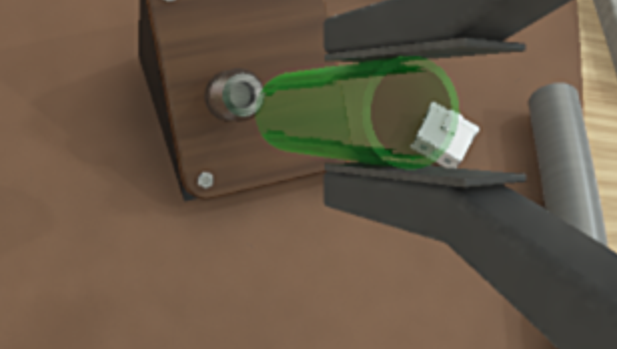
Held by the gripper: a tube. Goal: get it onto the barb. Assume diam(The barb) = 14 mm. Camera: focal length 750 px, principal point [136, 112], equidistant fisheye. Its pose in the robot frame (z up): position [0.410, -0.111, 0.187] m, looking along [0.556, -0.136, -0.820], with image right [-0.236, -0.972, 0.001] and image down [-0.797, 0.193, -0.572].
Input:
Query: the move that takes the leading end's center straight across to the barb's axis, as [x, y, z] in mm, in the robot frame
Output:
[4.0, 1.8, 2.9]
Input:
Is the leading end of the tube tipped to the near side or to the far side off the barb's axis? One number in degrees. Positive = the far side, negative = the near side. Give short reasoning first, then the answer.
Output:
If it were straight, the tube would be seen about 20° from end-on
It's seen about 20° from end-on
Its tail end leans 20 - 20 = 0°
Final answer: 0
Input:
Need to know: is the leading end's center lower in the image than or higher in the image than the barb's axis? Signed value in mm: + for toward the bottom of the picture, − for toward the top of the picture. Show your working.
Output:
Leading end at [291, 112], barb at [242, 94]
Gap along the axis ≈ 29.5 mm
Pushed straight on, it lands at [253, 112]
Its miss has a component of 17.8 px toward the bottom of the picture
Scale that way ≈ 3.89 px/mm
Offset = 17.8 / 3.89 = 4.6 mm
Final answer: 4.6
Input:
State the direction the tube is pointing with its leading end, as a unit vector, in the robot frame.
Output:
[0.58, 0.00, -0.81]
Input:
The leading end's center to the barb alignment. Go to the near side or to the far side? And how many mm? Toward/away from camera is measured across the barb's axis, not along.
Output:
2.6 mm to the near side
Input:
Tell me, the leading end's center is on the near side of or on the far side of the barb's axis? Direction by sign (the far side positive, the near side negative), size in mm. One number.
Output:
2.6
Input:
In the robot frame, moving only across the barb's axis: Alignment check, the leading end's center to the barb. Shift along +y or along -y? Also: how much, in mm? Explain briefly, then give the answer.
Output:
Move toward the bottom of the picture ≈ -4.6 mm, along [-0.80, 0.15, -0.58]
Move to the far side ≈ -2.6 mm, along [-0.13, -0.99, -0.09]
y: -4.6 × 0.15 + -2.6 × -0.99 = 1.9 mm
Final answer: 1.9 mm +y
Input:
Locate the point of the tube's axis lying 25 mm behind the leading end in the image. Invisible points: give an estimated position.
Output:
[336, 112]
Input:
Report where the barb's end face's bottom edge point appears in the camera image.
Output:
[243, 116]
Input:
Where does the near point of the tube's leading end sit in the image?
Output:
[254, 113]
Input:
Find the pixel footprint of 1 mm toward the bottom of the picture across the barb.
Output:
3.9
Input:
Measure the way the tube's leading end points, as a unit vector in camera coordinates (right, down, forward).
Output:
[-0.14, 0.00, 0.99]
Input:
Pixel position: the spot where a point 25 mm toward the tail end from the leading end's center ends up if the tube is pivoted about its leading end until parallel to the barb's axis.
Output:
[336, 112]
